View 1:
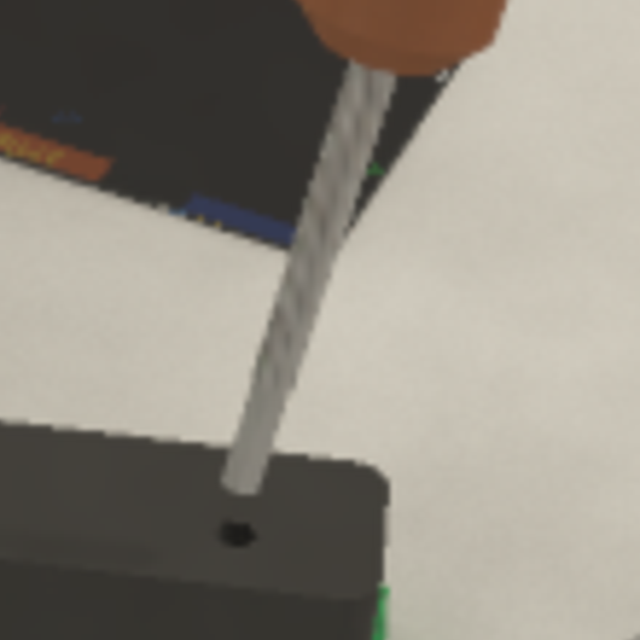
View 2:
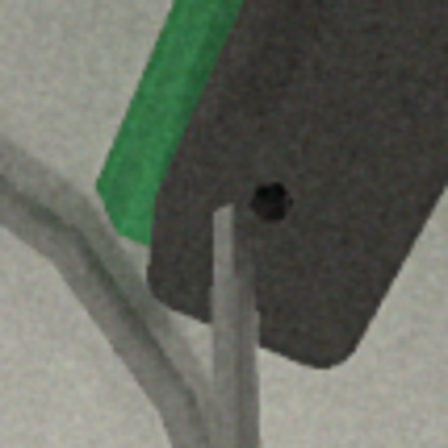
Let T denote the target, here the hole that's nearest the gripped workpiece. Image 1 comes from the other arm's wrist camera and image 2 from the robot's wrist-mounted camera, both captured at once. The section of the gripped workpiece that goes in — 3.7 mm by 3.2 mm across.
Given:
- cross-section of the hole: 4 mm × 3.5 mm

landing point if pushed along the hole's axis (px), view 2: x=232, y=183
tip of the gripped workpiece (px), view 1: x=239, y=486
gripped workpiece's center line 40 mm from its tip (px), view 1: x=385, y=30
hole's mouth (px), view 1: x=235, y=534
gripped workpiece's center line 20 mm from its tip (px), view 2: x=234, y=372
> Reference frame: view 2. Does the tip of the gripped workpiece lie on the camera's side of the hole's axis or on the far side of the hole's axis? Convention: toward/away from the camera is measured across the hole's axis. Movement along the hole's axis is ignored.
camera's side
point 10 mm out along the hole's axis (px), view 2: x=271, y=251
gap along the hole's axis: 7.7 mm
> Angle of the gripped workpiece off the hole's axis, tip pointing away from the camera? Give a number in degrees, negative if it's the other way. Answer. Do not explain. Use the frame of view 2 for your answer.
-11
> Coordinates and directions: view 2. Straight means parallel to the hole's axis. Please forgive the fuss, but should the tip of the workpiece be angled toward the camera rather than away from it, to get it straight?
No
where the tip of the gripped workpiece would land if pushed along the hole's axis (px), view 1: x=230, y=559
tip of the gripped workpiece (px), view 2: x=231, y=220
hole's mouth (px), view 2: x=271, y=202
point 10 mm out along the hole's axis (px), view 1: x=247, y=438
